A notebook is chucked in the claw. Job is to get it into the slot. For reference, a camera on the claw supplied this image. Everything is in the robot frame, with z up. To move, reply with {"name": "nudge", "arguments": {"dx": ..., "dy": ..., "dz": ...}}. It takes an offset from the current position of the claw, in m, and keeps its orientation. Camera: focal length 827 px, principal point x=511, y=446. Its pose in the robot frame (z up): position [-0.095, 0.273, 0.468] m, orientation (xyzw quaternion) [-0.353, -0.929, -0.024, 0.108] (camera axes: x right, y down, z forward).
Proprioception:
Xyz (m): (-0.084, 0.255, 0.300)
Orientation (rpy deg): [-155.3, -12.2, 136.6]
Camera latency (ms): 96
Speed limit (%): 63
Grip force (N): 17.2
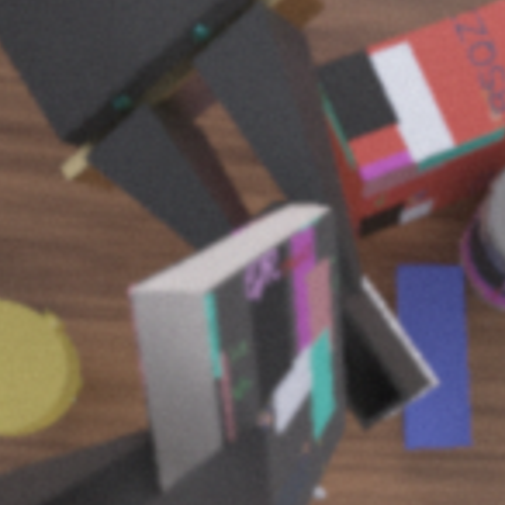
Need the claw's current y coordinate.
0.255 m

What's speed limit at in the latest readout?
63%

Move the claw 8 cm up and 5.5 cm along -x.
{"name": "nudge", "arguments": {"dx": -0.055, "dy": 0.000, "dz": 0.080}}
